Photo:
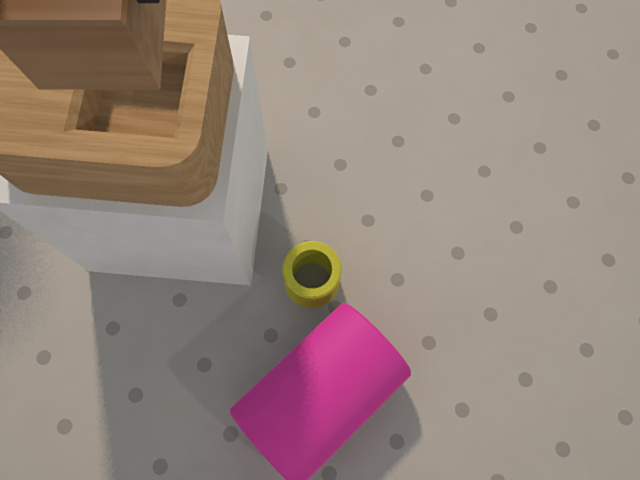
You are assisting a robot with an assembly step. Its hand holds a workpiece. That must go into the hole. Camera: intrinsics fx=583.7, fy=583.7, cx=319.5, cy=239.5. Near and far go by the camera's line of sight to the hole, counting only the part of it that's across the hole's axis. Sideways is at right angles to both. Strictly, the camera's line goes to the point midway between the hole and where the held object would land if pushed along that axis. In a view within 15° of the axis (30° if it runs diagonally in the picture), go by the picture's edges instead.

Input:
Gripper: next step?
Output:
Tilt the workpiece's top 2° to the right and 3° further from the camera, pivoting on its leading end. Roll it 5° clockwise, as seen from its top. Shift the workpiece 11.1 mm further from the camera. Then slide it straight in.
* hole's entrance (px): (131, 86)
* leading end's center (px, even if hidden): (106, 37)
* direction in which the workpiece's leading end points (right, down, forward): [0.00, 0.23, 0.97]
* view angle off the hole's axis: 36°
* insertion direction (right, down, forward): [-0.01, 0.30, 0.95]
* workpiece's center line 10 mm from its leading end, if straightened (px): (88, 5)
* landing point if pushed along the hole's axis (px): (148, 117)
